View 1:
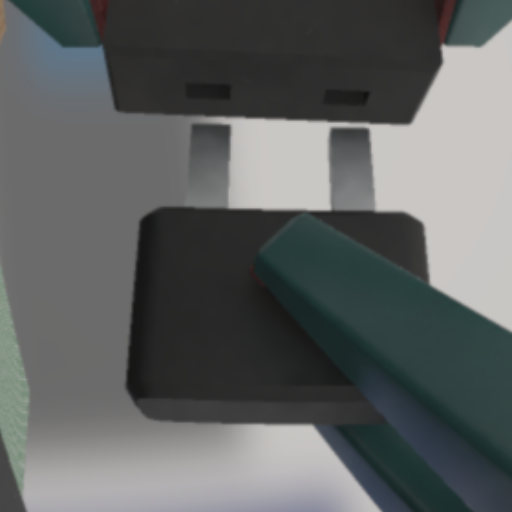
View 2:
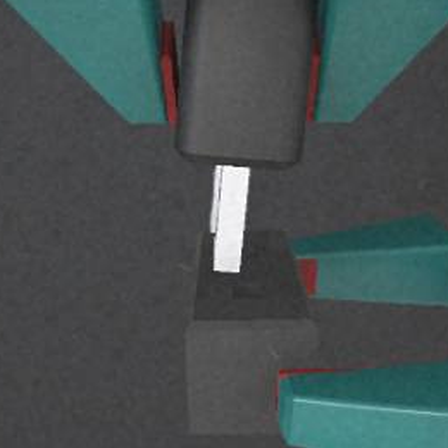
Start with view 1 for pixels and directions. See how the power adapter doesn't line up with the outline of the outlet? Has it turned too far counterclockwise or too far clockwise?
counterclockwise
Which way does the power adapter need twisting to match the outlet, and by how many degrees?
Clockwise, 2.3°
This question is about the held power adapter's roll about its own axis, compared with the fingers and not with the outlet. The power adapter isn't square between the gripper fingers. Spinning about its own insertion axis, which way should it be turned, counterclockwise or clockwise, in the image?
clockwise
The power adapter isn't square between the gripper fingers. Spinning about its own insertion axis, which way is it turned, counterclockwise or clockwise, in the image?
counterclockwise
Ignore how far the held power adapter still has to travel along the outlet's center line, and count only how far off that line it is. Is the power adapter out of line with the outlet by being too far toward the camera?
No
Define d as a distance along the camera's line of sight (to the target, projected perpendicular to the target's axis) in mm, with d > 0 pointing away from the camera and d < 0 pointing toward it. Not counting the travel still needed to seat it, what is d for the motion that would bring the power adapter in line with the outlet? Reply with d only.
-4
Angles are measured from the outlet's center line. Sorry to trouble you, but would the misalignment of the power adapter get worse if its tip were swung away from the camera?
Yes
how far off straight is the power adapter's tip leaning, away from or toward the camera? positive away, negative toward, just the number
+5.6°
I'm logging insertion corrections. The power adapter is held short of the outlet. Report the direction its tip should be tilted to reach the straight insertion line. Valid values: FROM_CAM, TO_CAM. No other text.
TO_CAM
